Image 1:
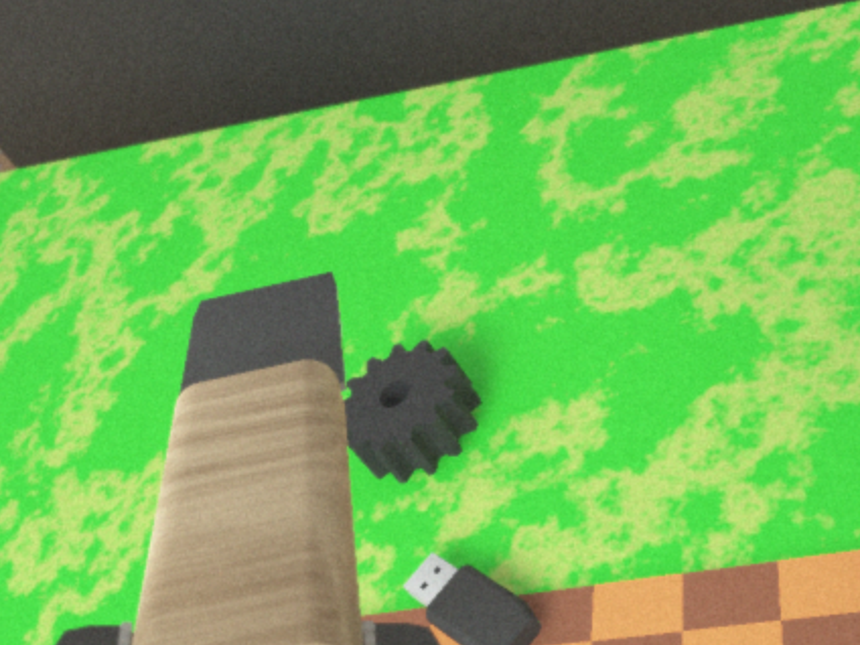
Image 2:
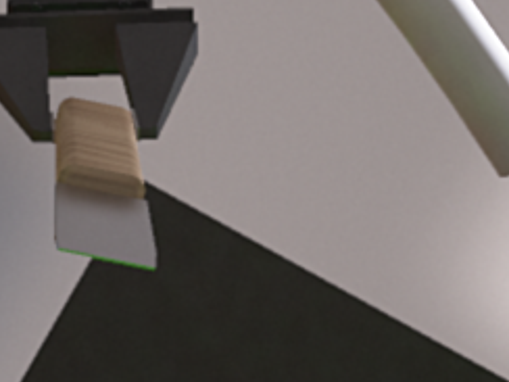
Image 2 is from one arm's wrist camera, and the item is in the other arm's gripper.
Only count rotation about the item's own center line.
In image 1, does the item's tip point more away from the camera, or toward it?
away

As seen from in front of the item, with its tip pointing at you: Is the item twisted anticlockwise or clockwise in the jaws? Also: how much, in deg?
13 degrees clockwise

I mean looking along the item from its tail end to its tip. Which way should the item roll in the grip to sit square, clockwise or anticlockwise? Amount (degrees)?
13 degrees clockwise

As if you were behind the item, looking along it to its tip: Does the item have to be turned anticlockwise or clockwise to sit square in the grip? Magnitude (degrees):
13 degrees clockwise
